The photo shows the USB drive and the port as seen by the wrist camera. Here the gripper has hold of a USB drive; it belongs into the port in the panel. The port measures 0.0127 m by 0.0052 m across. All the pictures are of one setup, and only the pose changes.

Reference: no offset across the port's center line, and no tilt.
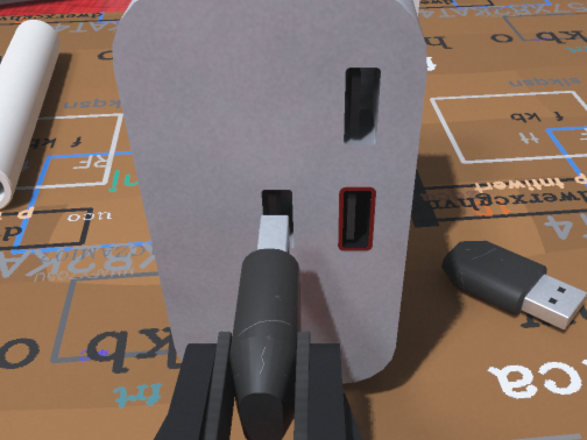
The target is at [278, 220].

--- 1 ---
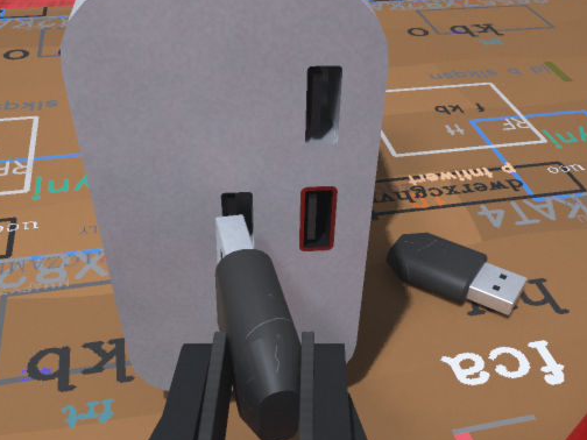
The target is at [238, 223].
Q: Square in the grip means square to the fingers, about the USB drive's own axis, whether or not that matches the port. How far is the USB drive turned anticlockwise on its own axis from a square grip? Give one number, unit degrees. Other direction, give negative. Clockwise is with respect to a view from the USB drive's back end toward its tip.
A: -4.2

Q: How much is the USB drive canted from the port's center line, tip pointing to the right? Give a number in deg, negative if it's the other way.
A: -8.0
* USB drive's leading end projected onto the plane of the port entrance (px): [229, 227]
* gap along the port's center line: 5 mm

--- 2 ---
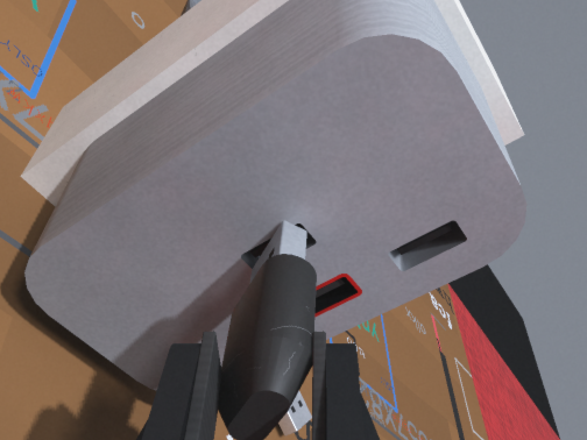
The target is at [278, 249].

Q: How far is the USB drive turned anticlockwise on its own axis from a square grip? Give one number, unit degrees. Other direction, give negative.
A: -29.5

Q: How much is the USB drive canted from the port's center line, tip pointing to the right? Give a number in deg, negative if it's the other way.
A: +1.7
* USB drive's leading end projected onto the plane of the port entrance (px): [279, 248]
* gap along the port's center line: 0 mm

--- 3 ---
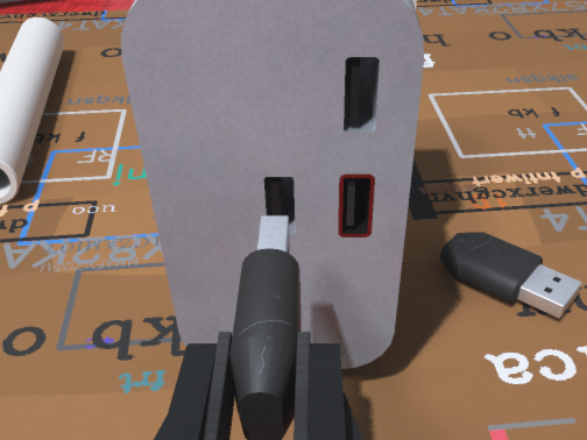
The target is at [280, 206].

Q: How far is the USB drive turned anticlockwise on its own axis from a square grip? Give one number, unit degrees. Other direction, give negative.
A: 0.0

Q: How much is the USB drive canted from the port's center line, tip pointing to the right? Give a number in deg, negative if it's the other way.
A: 0.0
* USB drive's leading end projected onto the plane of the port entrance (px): [279, 205]
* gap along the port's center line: 11 mm

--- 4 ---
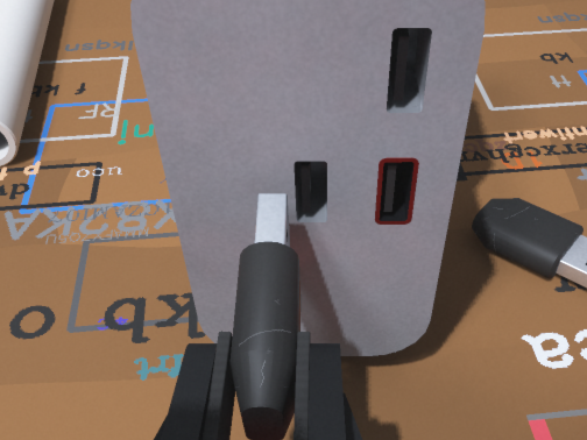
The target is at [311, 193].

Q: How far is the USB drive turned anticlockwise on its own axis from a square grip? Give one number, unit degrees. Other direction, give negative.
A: 0.0

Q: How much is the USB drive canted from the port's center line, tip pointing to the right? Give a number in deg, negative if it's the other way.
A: -0.4
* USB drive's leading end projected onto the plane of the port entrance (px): [275, 206]
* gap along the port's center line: 3 mm

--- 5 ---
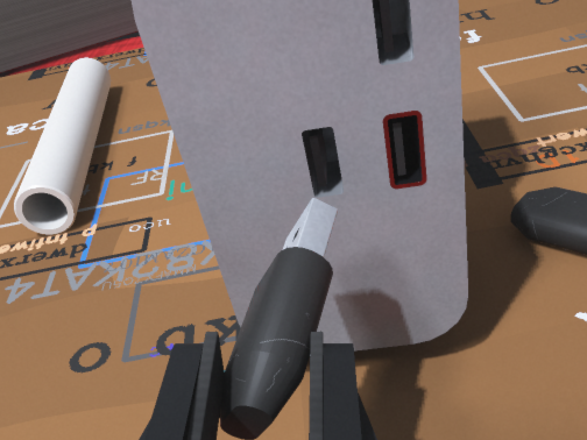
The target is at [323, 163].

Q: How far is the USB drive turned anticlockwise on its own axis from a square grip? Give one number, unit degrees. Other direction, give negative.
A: -23.3

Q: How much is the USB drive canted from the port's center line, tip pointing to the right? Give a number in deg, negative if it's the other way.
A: +12.6
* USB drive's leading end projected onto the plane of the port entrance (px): [312, 193]
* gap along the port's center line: 9 mm

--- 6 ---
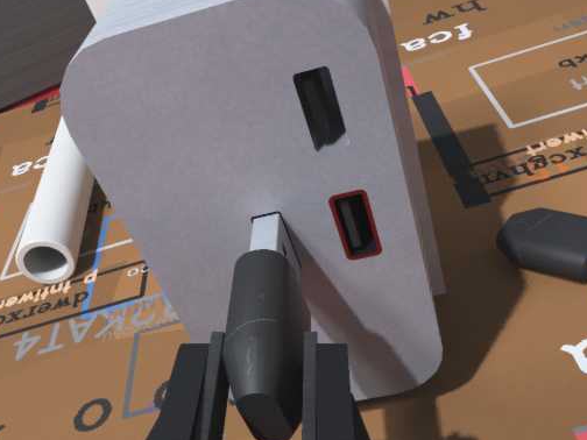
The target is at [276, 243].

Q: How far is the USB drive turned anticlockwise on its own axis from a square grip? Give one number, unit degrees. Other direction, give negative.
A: +15.5

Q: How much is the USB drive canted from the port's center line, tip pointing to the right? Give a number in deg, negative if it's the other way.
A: -0.2
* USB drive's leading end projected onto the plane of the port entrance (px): [277, 242]
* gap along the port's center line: 0 mm

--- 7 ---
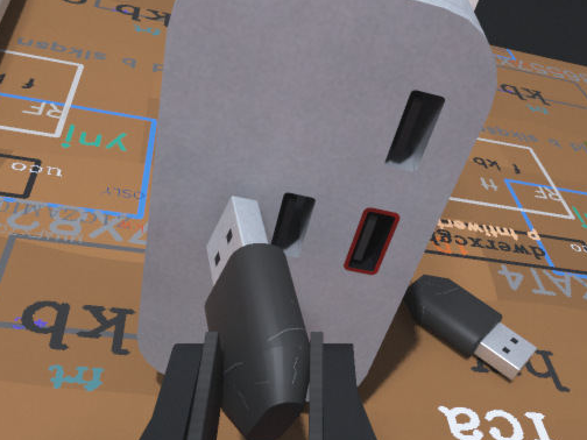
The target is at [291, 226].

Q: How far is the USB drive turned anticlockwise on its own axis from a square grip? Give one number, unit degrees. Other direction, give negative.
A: -27.2

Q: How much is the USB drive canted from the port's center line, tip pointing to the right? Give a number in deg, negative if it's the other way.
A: -15.0
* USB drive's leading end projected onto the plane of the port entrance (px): [232, 218]
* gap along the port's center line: 1 mm
